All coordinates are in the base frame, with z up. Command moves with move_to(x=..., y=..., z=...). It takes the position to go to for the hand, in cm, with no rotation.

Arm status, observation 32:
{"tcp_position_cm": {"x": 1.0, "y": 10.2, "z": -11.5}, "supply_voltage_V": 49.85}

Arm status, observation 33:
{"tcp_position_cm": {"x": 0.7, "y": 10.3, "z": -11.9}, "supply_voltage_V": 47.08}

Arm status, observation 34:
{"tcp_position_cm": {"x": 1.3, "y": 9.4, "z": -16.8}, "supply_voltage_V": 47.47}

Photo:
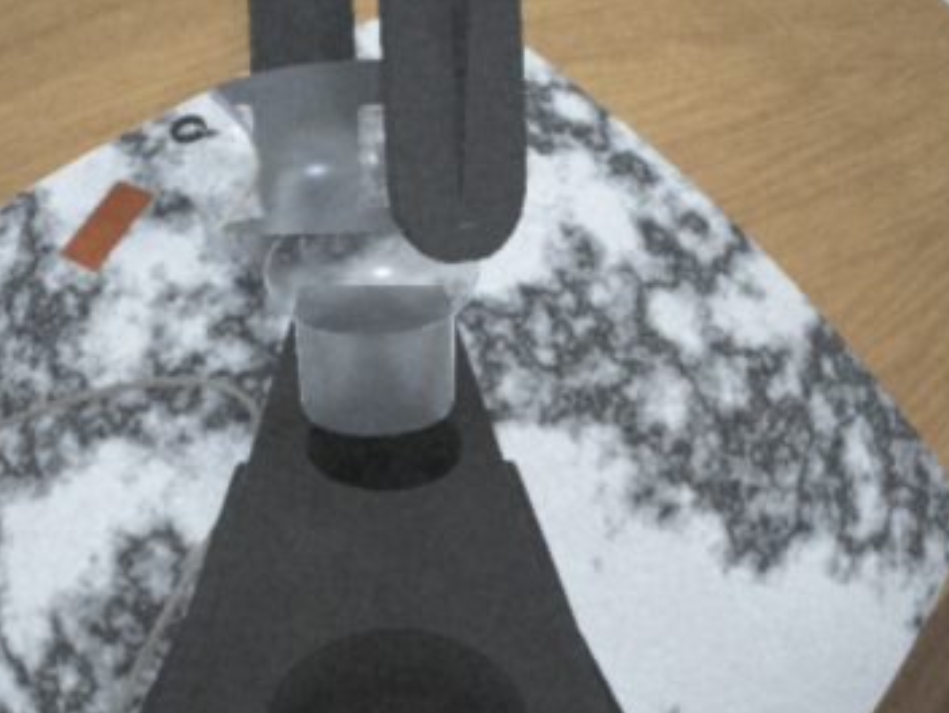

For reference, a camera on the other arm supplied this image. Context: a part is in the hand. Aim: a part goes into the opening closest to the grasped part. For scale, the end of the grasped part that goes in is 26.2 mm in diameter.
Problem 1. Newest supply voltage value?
47.47 V
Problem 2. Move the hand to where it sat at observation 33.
move_to(x=0.7, y=10.3, z=-11.9)
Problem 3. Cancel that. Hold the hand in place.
move_to(x=1.3, y=9.4, z=-16.8)
